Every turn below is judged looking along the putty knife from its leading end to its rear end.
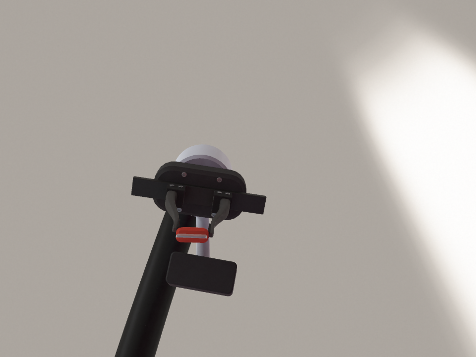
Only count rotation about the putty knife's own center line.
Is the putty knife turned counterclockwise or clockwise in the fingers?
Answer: Counterclockwise
